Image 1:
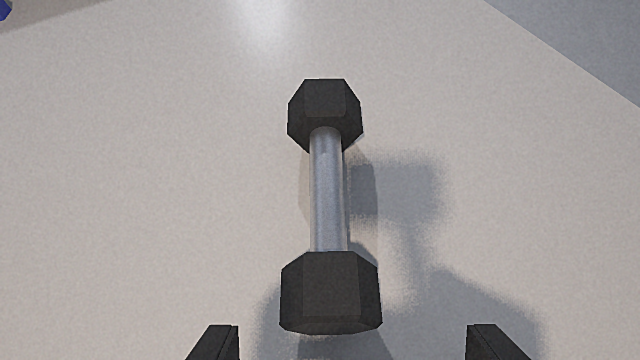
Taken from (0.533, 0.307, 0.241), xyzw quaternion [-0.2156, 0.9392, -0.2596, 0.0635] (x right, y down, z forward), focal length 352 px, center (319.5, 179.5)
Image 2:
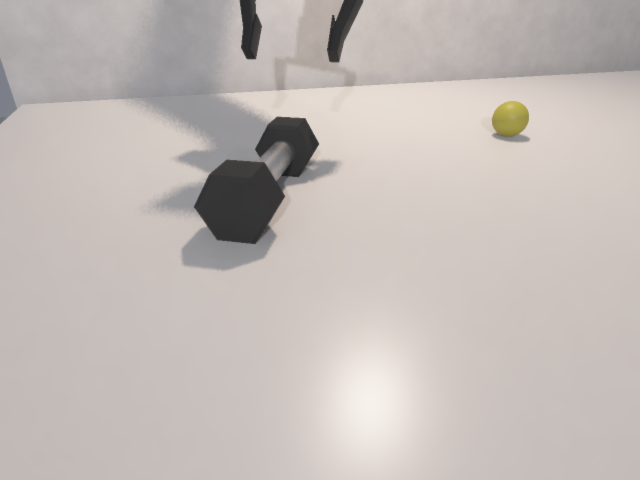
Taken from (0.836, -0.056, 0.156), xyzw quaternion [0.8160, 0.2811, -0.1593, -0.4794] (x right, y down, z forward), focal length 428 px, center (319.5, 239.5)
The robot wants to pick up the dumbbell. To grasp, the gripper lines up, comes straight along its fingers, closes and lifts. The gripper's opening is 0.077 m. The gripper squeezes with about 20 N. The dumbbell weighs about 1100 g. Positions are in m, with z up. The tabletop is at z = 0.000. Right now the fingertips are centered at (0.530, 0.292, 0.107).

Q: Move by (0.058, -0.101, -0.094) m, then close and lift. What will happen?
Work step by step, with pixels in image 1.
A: Open fingertips: (273, 189) and (377, 188)
Their height above the table: 0.013 m
Way in: clear.
The fingers overlap it by 0.040 m from their tips.
Width at the pads: 0.023 m
Once gripped, the pads press on it head-on.
Weight: about 1100 g
Center of mass: (326, 193)
The pads can hold that.
Answer: It's held firmly, and lifts cleanly.

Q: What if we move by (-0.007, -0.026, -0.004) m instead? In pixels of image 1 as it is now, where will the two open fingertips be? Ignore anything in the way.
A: (293, 293) and (496, 292)

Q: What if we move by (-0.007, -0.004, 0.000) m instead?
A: (262, 348) and (487, 347)

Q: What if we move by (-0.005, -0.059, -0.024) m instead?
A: (326, 236) and (489, 236)

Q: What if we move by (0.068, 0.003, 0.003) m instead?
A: (79, 268) and (284, 268)

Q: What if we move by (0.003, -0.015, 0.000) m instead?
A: (256, 305) and (467, 304)

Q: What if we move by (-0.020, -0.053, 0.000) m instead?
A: (354, 241) and (547, 240)
